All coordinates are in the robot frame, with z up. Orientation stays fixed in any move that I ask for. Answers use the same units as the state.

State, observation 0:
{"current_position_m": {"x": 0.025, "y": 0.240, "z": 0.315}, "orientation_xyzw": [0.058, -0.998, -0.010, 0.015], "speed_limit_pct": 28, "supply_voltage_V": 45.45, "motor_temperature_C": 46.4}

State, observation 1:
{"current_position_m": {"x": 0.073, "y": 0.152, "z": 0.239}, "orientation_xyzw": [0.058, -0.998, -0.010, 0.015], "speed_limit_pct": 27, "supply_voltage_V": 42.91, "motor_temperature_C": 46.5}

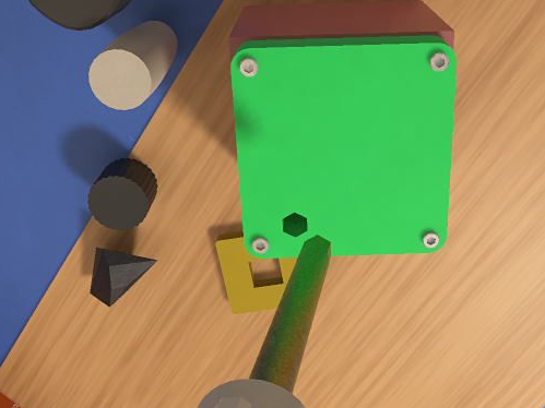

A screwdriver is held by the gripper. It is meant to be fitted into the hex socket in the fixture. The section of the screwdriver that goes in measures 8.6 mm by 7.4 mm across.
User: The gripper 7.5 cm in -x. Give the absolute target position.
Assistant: {"x": -0.002, "y": 0.152, "z": 0.239}
